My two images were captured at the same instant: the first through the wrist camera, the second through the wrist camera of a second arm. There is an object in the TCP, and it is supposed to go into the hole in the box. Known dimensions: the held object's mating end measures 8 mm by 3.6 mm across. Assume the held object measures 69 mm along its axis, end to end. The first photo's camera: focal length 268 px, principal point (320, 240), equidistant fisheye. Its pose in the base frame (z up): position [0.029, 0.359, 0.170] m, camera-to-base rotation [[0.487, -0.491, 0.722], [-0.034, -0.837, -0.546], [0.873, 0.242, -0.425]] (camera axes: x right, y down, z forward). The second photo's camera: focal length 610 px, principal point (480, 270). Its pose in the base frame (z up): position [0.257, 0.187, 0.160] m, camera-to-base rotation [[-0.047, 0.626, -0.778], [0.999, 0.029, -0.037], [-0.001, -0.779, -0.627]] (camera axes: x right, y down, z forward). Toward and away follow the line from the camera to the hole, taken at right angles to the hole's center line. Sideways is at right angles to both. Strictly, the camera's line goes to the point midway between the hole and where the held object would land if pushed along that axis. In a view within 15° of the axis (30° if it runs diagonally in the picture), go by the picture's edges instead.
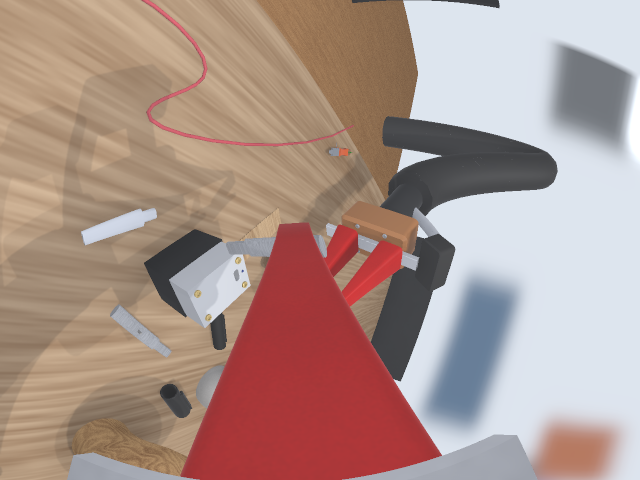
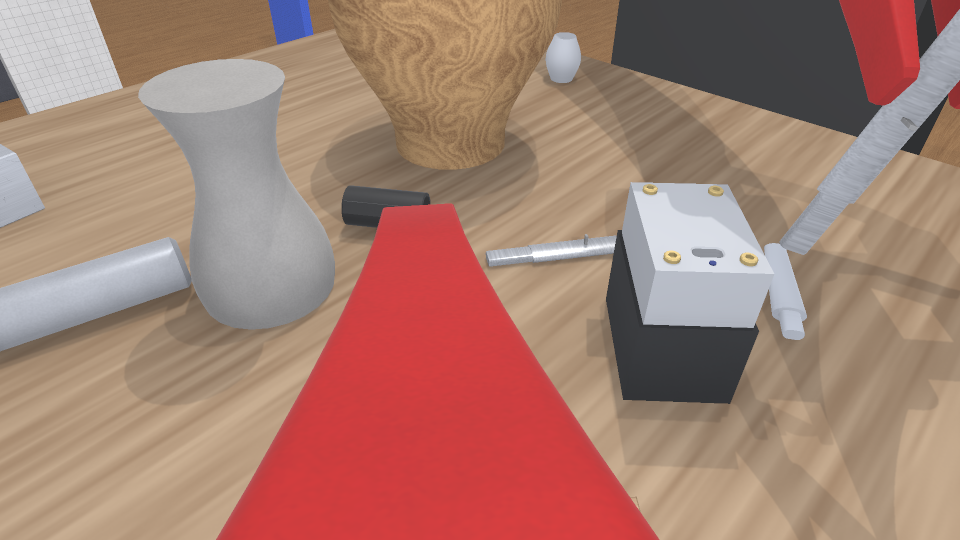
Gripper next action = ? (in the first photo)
Tilt the object's rear end 12° down in the image and 13° farther from the camera, pivoting on its tip. Roll it 4° counterclockwise, as seen from its rear end. Move the object 14.5 mm down in the image and 18.8 mm farther from the camera. Then slide it straight in.
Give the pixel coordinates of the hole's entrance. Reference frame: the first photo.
(237, 275)
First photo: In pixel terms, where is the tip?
(229, 247)
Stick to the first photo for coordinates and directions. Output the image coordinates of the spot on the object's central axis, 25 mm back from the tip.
(256, 247)
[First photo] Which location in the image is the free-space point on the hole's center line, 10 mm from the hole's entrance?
(247, 280)
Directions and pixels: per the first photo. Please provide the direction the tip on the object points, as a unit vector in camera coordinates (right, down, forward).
[-0.83, 0.03, 0.56]
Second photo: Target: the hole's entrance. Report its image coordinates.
(707, 252)
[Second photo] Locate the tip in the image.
(792, 248)
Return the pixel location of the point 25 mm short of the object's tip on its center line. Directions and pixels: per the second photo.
(851, 176)
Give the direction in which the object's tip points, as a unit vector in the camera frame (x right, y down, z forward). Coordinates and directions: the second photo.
[-0.30, 0.73, 0.62]
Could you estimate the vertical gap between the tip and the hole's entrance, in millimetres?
1.3
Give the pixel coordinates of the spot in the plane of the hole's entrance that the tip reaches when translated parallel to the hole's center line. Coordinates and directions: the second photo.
(790, 251)
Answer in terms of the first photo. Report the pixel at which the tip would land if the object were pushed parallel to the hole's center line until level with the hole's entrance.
(227, 247)
